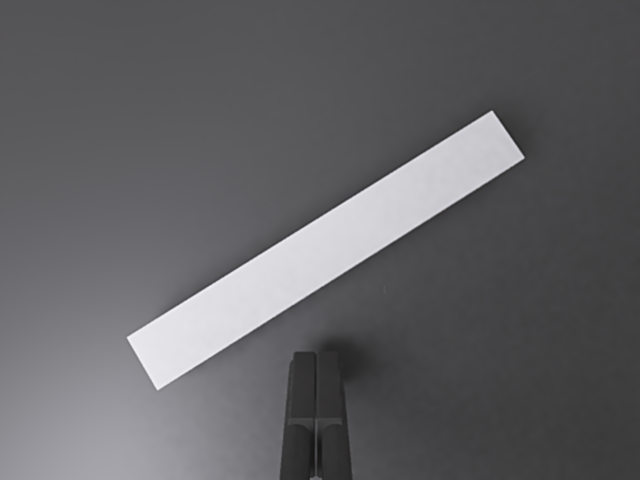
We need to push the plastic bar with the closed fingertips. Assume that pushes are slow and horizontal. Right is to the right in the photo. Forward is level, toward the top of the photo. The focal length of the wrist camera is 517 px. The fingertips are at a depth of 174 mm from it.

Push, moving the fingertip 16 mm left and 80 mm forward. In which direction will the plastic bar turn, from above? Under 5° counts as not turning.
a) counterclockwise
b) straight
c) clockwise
c

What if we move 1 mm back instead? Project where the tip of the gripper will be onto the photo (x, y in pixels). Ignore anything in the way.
(315, 380)
